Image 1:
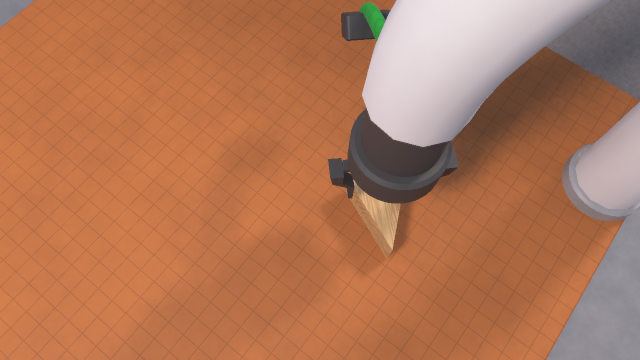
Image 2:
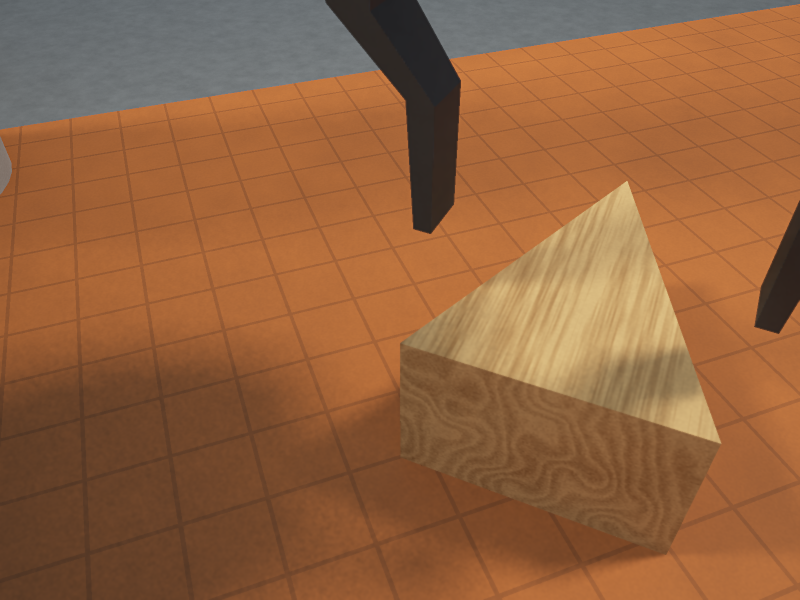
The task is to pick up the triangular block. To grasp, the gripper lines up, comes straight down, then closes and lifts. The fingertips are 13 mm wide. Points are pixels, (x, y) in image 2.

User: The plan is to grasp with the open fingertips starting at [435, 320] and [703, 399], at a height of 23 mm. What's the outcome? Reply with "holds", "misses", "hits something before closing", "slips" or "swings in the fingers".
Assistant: holds
